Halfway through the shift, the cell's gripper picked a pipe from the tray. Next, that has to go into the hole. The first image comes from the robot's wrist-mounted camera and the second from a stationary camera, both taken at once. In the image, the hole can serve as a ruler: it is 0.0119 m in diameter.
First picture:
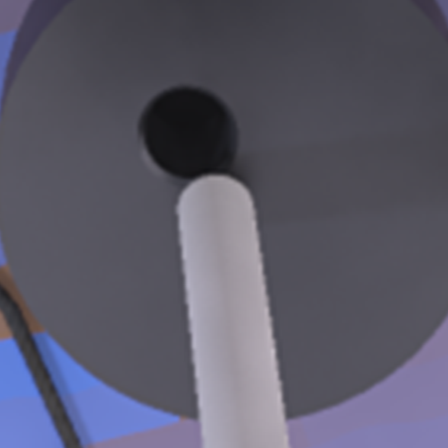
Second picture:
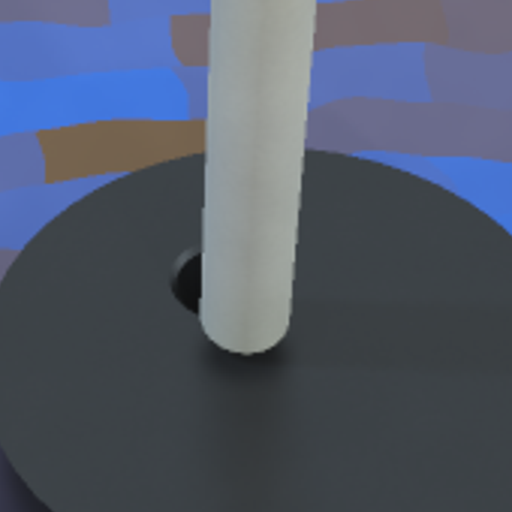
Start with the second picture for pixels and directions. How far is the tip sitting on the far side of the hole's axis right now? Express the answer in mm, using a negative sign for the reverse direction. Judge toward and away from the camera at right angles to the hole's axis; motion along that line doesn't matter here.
-8.7
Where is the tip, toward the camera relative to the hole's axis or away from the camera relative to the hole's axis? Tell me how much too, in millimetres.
toward, 8.7 mm
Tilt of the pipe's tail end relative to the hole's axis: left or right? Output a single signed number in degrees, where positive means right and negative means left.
+1
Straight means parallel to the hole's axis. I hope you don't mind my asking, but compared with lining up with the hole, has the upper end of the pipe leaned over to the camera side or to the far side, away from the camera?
Camera side
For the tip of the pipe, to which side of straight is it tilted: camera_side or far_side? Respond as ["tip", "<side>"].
["tip", "far_side"]
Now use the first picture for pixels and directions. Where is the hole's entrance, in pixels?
(188, 137)
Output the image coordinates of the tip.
(215, 209)
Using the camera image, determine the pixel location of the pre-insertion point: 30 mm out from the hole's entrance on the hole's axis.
(194, 251)
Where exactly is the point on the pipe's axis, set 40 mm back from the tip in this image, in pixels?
(242, 417)
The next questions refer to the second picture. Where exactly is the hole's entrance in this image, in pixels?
(226, 279)
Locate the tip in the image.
(245, 315)
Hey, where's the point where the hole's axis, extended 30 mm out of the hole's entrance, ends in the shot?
(229, 90)
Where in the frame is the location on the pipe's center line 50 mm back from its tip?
(261, 35)
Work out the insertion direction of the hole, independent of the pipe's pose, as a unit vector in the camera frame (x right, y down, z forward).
[0.03, 0.76, 0.65]
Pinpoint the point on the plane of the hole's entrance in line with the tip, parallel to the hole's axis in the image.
(244, 334)
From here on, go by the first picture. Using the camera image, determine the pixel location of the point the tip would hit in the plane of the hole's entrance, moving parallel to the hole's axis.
(214, 198)
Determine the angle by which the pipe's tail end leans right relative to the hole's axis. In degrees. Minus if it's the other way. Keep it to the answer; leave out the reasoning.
+2
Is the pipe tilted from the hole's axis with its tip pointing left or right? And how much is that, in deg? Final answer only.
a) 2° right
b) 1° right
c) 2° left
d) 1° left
c
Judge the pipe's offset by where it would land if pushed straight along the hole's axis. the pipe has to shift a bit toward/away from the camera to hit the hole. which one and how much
toward, 8.5 mm
